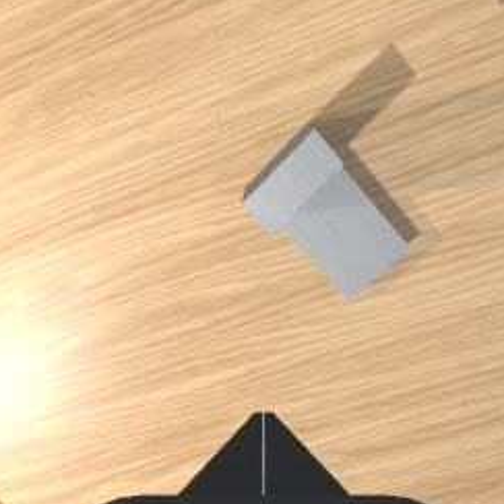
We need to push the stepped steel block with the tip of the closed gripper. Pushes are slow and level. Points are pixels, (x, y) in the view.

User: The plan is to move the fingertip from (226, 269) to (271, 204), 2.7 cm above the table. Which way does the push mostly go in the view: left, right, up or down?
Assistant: up

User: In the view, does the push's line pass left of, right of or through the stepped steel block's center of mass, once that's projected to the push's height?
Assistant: Left of it

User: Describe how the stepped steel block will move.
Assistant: It slides, and turns clockwise by about 20° (seen from above).
